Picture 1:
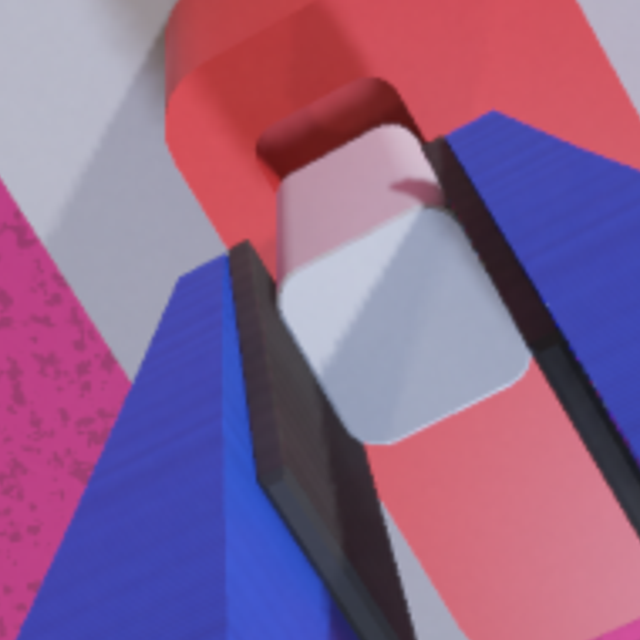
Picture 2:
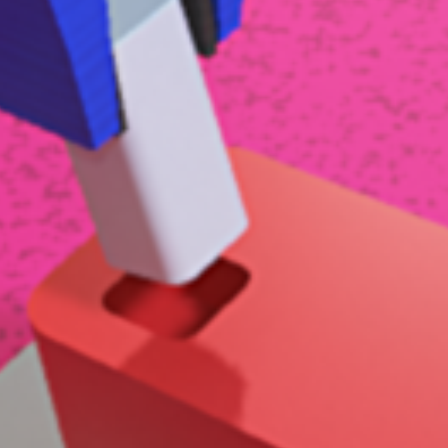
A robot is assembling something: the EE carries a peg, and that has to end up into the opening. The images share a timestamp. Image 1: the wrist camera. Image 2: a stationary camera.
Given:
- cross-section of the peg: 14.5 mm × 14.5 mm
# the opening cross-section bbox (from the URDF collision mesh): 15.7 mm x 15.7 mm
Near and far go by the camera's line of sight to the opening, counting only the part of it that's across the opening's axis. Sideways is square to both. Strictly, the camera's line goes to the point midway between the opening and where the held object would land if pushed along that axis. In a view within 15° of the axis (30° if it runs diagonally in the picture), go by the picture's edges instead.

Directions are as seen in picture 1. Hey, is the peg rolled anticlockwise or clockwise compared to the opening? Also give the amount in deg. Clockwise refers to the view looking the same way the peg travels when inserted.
0°

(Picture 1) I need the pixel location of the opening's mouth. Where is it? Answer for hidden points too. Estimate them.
(350, 167)

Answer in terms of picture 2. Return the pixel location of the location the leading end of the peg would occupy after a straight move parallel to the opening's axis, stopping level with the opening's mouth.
(188, 294)

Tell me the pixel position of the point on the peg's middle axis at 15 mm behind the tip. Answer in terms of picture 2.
(144, 143)

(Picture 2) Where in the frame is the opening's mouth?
(176, 288)

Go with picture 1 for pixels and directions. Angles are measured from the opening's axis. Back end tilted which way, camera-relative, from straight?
Toward the camera.

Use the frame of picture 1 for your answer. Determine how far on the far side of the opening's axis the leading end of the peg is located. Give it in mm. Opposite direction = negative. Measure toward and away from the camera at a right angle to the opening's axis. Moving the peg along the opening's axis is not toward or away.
2.1

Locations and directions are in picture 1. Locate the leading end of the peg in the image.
(371, 217)

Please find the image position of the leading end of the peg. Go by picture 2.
(177, 242)

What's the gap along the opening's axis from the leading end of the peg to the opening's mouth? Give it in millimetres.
8.8 mm

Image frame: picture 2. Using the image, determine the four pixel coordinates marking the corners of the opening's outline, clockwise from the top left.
(90, 304), (169, 233), (261, 273), (183, 347)

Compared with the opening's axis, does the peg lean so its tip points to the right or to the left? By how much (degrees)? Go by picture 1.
1° right

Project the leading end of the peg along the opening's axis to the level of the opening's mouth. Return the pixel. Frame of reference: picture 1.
(359, 185)

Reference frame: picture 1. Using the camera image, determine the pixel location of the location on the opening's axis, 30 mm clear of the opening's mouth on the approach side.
(396, 293)

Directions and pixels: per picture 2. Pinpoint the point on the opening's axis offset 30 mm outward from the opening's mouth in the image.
(136, 101)

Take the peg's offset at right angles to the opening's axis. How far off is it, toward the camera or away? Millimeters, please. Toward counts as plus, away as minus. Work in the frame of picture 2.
+1.7 mm

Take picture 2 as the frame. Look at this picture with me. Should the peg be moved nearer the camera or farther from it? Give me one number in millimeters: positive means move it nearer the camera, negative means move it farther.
-1.7 mm

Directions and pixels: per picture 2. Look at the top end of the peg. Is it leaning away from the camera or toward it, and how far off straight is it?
Away from the camera, 7 degrees
